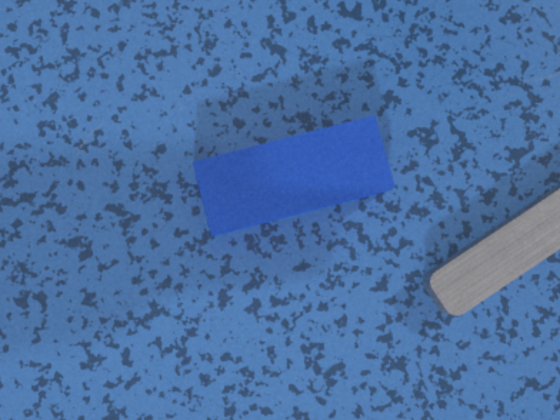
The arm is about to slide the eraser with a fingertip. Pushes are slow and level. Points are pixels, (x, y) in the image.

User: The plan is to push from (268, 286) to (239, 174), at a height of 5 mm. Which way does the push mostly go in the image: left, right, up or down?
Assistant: up

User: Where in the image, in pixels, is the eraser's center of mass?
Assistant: (291, 176)

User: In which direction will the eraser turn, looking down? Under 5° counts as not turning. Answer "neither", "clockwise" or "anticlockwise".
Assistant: clockwise
